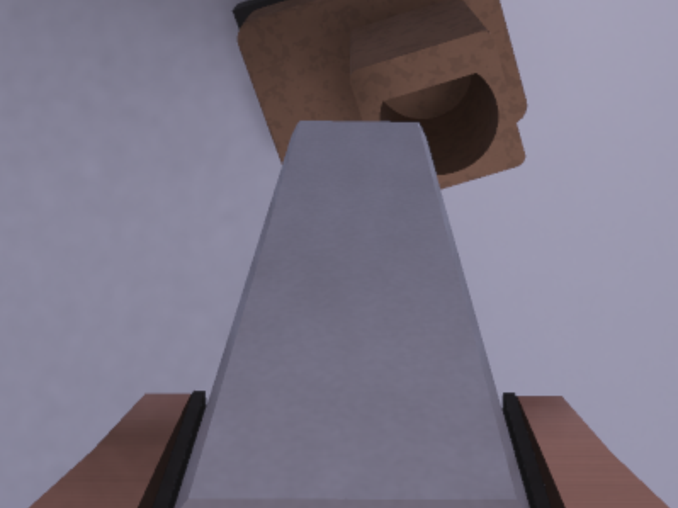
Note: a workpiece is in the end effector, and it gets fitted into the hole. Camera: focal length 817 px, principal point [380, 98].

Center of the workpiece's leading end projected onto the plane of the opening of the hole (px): [357, 106]
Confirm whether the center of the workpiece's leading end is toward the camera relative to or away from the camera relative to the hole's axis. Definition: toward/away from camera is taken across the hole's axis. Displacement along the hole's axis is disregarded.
Toward
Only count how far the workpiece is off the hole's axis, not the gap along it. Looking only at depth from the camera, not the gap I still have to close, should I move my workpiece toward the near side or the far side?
Toward the far side.
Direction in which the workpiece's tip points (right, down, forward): [-0.02, -0.22, 0.97]
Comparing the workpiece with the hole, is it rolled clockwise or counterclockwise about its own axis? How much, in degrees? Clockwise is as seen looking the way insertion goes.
18° clockwise
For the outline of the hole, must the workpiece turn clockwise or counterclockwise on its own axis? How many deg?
18° counterclockwise
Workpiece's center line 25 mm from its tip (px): [357, 210]
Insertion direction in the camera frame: [-0.03, -0.28, 0.96]
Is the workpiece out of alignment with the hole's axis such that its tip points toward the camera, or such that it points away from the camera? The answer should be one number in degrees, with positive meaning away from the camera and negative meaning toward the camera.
3
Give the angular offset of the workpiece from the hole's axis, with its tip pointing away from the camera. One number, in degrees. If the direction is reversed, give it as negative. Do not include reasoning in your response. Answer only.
3
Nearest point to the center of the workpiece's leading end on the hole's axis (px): [458, 175]
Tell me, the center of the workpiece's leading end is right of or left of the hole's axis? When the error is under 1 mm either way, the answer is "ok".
Left
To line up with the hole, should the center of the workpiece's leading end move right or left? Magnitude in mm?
17.3 mm right
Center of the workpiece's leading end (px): [358, 160]
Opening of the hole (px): [439, 119]
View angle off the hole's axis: 18°
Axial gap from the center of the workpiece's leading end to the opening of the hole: 34.0 mm
